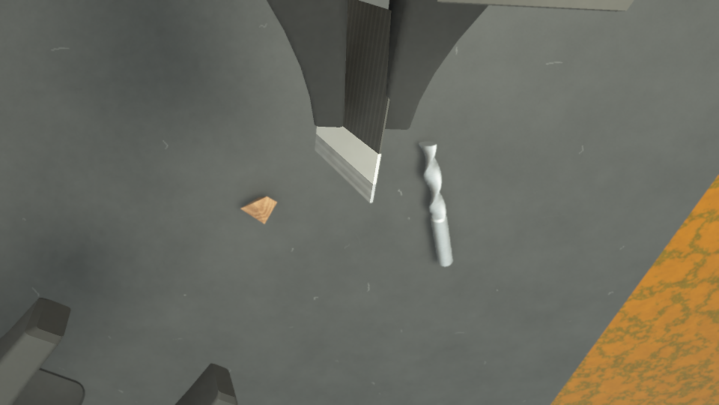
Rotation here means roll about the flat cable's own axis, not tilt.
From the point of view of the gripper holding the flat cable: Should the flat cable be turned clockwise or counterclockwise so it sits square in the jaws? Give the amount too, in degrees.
29 degrees clockwise

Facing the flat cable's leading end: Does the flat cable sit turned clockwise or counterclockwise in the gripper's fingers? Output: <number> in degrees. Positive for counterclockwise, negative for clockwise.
-29
